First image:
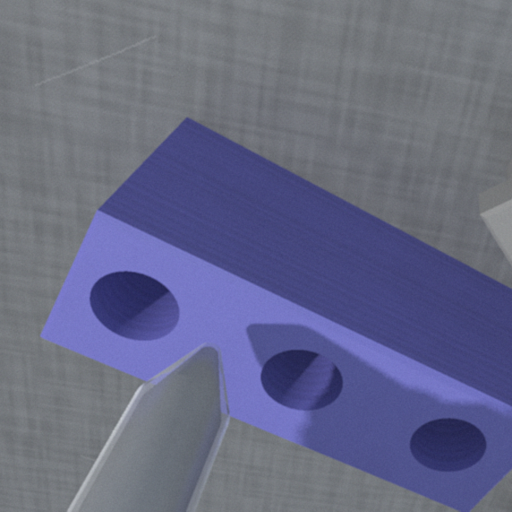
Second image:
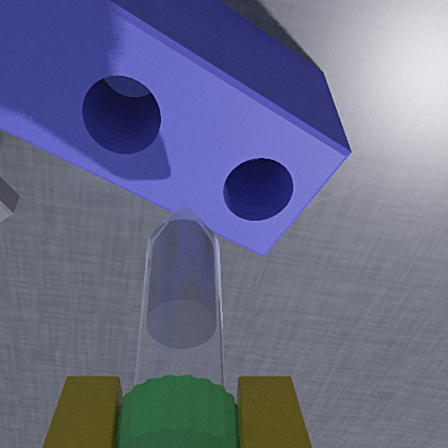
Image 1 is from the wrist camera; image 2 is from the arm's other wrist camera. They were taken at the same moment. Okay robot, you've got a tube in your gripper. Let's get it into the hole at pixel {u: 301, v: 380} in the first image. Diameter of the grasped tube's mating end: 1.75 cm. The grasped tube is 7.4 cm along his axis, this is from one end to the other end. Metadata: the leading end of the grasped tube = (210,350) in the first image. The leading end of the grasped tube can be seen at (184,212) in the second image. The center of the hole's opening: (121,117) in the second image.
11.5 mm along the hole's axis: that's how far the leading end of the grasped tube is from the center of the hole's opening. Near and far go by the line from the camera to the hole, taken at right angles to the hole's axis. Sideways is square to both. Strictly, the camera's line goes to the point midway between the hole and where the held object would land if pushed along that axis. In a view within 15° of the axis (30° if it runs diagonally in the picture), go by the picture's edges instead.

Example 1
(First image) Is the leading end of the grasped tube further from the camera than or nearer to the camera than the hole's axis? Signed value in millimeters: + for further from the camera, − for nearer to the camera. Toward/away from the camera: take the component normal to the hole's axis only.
-13
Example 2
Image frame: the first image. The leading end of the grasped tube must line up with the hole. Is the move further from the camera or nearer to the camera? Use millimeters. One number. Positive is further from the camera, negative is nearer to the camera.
13
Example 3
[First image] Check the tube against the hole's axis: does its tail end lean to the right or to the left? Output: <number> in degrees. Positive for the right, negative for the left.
0
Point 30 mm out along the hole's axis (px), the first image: (269,496)
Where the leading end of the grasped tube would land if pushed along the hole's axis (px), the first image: (227,314)
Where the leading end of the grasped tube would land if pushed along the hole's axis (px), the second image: (184,187)
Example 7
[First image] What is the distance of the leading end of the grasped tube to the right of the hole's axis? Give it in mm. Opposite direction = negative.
-21
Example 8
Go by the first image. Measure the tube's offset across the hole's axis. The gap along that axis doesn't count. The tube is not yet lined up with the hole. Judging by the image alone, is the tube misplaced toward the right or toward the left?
Toward the left
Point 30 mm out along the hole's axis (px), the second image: (109,184)
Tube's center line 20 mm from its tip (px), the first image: (172,429)
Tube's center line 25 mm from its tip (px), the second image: (182,275)
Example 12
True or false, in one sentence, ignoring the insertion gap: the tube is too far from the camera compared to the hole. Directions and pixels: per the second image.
True, it is too far from the camera.
